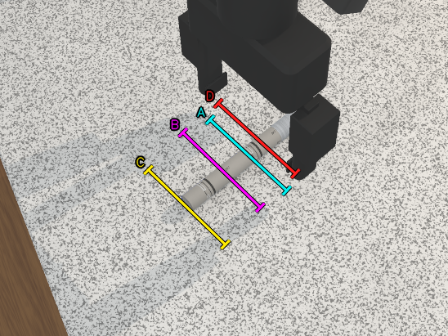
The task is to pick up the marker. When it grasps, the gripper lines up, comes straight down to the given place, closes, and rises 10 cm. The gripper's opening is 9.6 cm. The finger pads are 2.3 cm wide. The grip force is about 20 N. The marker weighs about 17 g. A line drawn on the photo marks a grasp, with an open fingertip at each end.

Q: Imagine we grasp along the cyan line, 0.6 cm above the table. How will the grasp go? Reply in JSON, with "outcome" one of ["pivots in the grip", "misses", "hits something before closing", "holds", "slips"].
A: {"outcome": "holds"}
